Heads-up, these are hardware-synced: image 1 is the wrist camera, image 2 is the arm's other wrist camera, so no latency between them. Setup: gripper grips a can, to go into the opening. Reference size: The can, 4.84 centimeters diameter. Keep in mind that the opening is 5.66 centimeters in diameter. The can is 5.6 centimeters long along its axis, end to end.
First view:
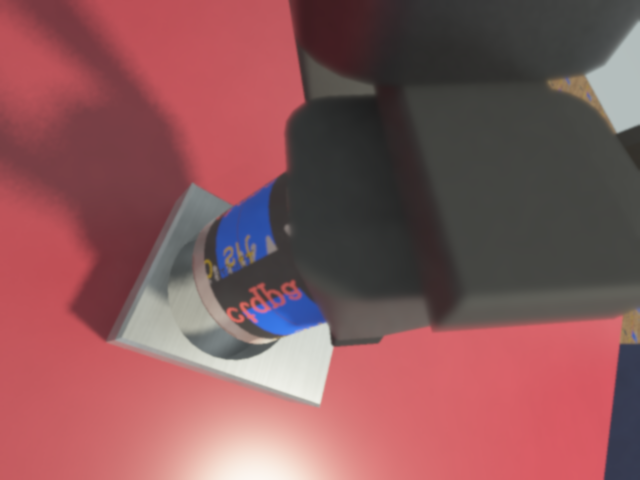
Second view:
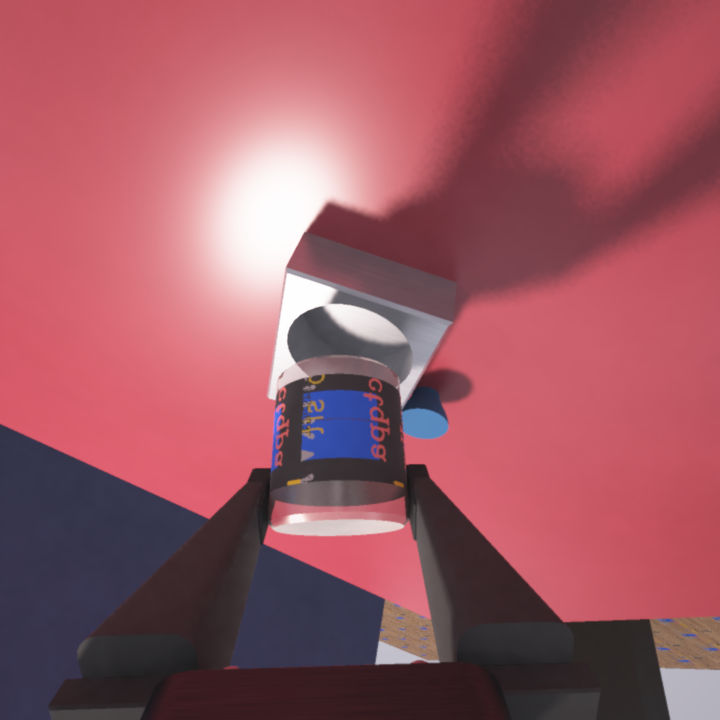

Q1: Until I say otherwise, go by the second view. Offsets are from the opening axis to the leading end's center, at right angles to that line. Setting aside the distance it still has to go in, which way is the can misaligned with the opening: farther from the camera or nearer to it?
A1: Nearer
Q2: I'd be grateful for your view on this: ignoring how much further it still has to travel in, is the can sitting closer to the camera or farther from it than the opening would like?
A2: closer
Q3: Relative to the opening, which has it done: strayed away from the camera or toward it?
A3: toward
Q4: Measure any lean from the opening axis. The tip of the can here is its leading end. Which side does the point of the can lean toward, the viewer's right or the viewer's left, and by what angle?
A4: The viewer's left, 15°
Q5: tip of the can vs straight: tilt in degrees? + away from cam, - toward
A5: -12°
